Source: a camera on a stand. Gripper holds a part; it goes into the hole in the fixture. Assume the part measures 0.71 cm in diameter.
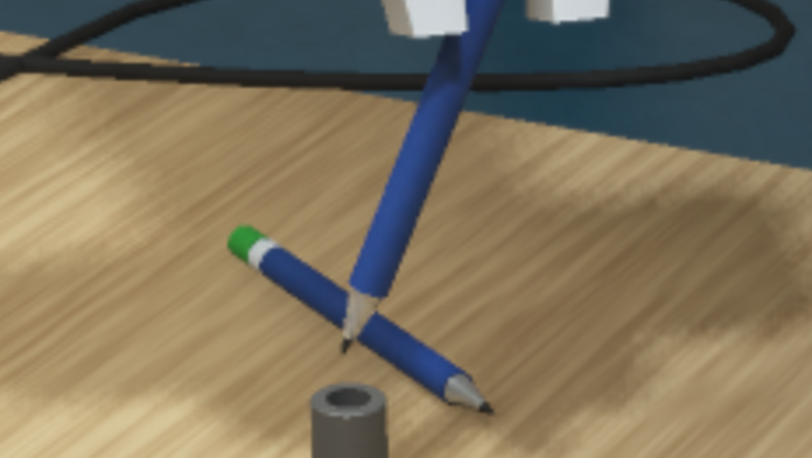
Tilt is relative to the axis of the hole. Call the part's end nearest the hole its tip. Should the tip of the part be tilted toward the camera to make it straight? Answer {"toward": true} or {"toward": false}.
{"toward": false}
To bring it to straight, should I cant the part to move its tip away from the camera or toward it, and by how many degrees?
Tip away from the camera, 4°
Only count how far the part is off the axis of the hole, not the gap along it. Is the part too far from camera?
Yes
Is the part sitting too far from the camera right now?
Yes
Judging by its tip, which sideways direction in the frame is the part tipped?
Left
